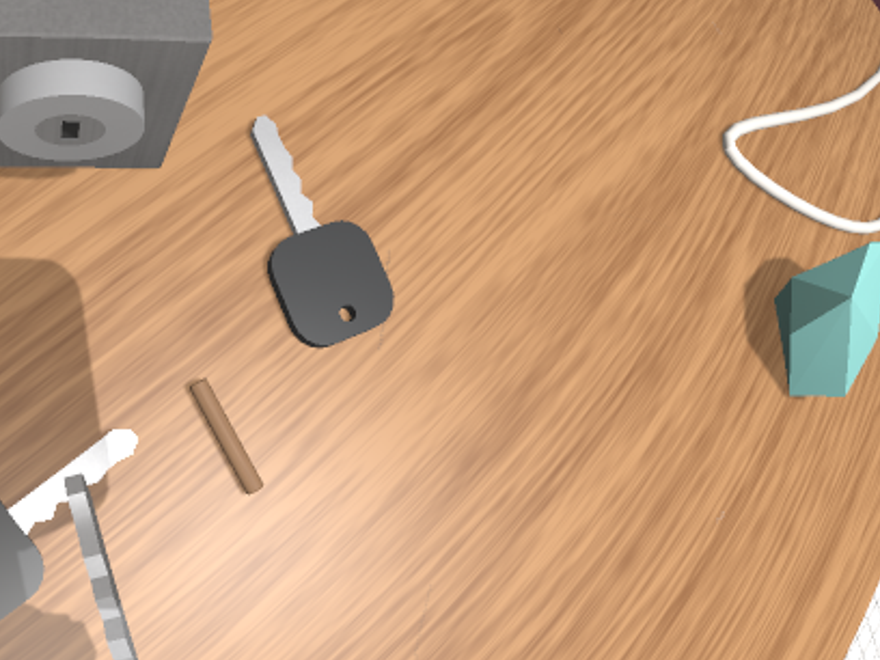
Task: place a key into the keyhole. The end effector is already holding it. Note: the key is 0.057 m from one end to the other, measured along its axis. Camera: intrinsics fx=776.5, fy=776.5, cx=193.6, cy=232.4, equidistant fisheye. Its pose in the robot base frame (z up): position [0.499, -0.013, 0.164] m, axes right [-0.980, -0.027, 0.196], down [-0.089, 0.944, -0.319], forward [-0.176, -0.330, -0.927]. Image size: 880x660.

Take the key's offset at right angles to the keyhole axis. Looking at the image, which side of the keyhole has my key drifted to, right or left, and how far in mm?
Left, 1.2 mm
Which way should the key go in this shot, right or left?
It should go right.
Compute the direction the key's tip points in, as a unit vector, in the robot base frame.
[0.28, -0.95, -0.16]
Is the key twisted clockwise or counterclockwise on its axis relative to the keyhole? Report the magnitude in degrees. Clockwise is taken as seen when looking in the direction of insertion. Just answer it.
11° counterclockwise
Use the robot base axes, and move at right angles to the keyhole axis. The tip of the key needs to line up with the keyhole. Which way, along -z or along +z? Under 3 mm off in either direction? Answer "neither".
-z
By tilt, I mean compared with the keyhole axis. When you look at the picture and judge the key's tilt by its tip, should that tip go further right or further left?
The tip should go further right.
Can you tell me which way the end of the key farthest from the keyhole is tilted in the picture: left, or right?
Right
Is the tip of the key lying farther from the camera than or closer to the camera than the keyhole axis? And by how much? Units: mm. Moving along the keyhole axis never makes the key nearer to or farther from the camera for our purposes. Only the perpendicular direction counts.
14.6 mm closer
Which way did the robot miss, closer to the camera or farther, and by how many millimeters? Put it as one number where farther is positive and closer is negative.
-14.6 mm
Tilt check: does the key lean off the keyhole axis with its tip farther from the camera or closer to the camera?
Farther
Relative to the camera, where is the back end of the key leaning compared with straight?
Toward the camera
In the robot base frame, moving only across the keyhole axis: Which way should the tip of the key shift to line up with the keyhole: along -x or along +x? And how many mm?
1.9 mm -x
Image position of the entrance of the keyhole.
(70, 130)
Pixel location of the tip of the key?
(73, 476)
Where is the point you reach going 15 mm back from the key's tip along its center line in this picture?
(100, 575)
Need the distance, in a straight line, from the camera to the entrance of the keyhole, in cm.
14.4 cm
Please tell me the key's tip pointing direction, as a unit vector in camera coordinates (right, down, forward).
[-0.28, -0.87, 0.41]
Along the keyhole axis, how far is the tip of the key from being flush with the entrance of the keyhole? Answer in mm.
62.0 mm
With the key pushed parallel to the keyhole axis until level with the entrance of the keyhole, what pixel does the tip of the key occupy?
(63, 92)
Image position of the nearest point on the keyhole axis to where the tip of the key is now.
(81, 477)
